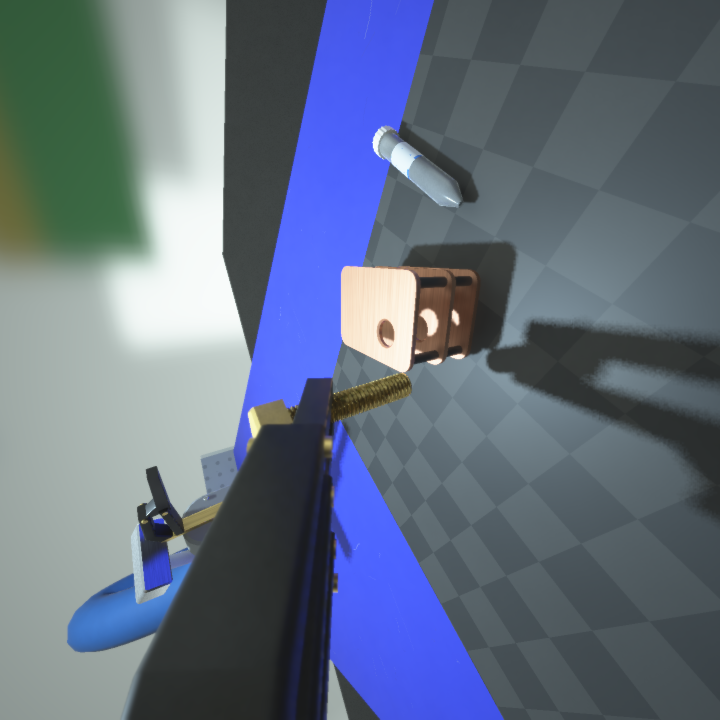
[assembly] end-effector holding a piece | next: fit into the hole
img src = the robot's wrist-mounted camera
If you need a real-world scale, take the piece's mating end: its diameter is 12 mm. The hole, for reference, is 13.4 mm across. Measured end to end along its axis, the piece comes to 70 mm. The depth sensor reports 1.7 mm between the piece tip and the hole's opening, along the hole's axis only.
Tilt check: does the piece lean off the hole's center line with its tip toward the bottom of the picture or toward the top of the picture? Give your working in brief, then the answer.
Tip at (404, 384)
50 mm back along its center line: (306, 417)
If it were straight, that would be at (305, 410)
The difference has a component of 6.9 px toward the bottom of the picture
At about 2.56 px/mm, that's 6.9 / 2.56 = 2.7 mm
Its tail end leans asin(2.7 / 50) = 3° that way, so its tip points toward the top of the picture
Final answer: up

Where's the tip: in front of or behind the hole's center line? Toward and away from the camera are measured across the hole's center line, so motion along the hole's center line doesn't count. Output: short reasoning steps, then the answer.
Tip at (404, 384), hole at (385, 333)
Gap along the axis ≈ 1.7 mm
Pushed straight in, it lands at (407, 383)
Its miss has a component of 11.4 px toward the viewer
Scale that way ≈ 1.24 px/mm
Offset = 11.4 / 1.24 = 9.2 mm
Final answer: in front

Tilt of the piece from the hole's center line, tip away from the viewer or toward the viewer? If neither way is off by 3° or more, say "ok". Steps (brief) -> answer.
Tip at (404, 384)
50 mm back along its center line: (306, 417)
If it were straight, that would be at (305, 410)
The difference has a component of 1.0 px away from the viewer
At about 0.86 px/mm, that's 1.0 / 0.86 = 1.2 mm
Its tail end leans asin(1.2 / 50) = 1° that way, so its tip points toward the viewer
Final answer: ok

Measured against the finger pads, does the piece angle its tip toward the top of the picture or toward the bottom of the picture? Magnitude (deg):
0°

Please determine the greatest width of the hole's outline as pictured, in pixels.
26

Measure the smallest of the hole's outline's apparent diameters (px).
15

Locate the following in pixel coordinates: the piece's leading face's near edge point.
(411, 383)

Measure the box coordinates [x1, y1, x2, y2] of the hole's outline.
[377, 320, 393, 346]

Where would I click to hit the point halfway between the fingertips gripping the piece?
(321, 403)

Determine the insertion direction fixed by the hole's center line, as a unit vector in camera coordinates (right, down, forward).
[0.85, -0.16, 0.51]
